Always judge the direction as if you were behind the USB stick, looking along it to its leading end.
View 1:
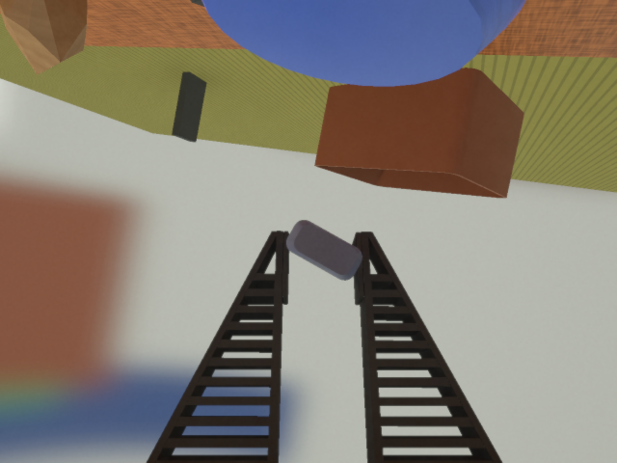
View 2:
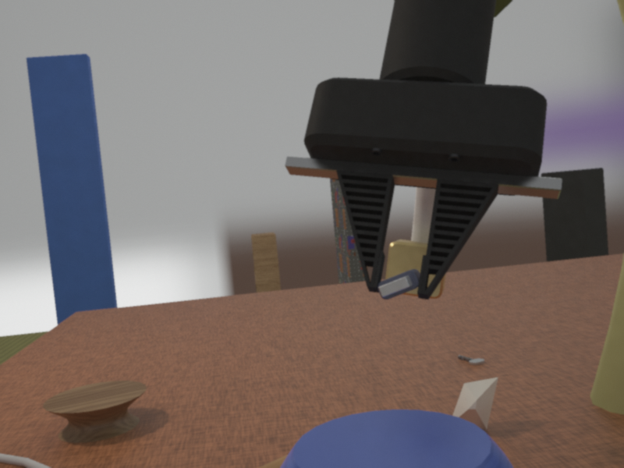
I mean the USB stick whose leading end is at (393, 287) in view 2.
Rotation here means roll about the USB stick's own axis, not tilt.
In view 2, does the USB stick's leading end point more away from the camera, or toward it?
toward

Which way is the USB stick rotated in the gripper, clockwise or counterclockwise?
clockwise

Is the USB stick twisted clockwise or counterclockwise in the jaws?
clockwise
